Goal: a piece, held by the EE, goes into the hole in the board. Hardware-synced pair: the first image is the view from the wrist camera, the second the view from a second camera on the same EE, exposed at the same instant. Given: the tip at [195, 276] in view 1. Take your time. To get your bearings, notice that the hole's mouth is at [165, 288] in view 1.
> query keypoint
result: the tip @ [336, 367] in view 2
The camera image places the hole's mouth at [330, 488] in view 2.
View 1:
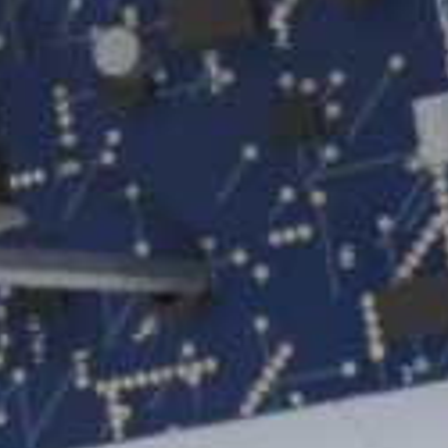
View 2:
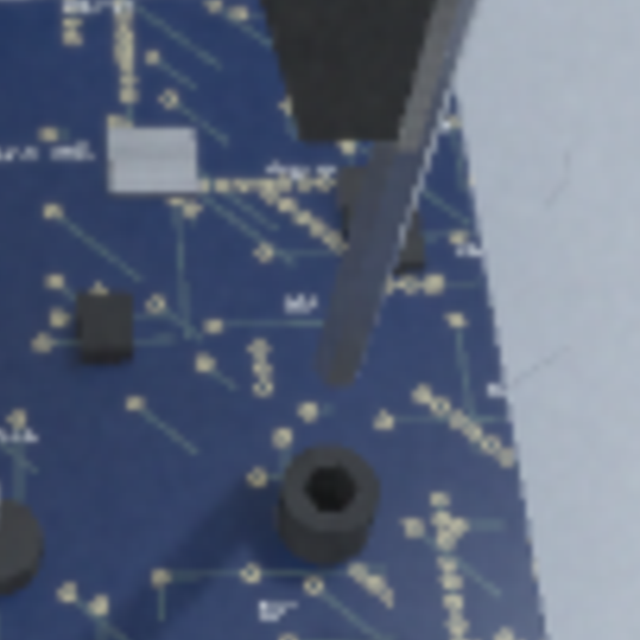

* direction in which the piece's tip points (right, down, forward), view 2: [0.00, 0.44, 0.90]
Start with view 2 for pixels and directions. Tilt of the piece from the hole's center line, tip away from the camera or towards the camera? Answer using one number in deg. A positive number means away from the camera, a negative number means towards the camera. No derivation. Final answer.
6
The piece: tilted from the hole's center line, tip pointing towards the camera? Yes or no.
no
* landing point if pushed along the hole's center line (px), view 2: [327, 413]
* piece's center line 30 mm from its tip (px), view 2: [394, 175]
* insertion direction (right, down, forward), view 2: [0.01, 0.54, 0.84]
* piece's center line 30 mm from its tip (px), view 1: [55, 267]
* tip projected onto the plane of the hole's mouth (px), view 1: [218, 279]
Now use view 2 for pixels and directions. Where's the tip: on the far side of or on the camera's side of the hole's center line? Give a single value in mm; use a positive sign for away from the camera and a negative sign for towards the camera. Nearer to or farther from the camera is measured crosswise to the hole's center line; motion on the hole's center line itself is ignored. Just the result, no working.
6.6
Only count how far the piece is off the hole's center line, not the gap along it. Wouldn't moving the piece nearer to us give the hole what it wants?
Yes
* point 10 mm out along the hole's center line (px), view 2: [344, 425]
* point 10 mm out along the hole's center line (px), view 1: [132, 283]
